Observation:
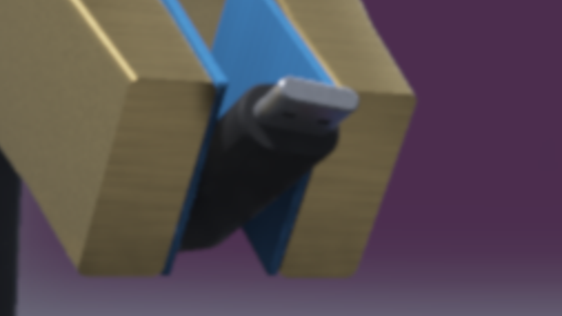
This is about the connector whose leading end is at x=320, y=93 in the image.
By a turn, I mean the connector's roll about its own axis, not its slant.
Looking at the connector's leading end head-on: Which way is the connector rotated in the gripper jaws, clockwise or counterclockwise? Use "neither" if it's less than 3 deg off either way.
clockwise
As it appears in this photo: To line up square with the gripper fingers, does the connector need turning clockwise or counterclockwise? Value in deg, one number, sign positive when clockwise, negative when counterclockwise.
-9.6
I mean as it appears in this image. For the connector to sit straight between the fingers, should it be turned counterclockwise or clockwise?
counterclockwise
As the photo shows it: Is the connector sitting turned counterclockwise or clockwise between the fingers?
clockwise
